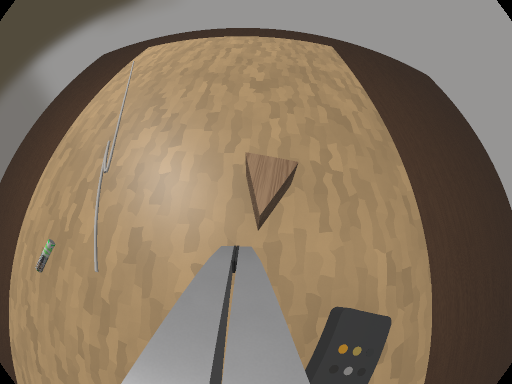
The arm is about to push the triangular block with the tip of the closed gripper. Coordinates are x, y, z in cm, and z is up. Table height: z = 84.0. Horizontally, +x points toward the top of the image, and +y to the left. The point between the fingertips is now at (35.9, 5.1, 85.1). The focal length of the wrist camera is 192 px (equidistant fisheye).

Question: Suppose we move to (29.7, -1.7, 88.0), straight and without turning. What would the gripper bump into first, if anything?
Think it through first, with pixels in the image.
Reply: Path of the gripper's tip: (236, 251) to (354, 339)
Height above the table: 1.1 cm to 4.0 cm
Nothing is in the way.
Answer: Nothing

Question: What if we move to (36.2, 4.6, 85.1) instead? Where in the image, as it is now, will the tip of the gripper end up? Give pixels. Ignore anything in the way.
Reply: (243, 247)

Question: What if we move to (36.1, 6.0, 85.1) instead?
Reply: (224, 249)

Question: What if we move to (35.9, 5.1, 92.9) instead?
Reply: (220, 202)
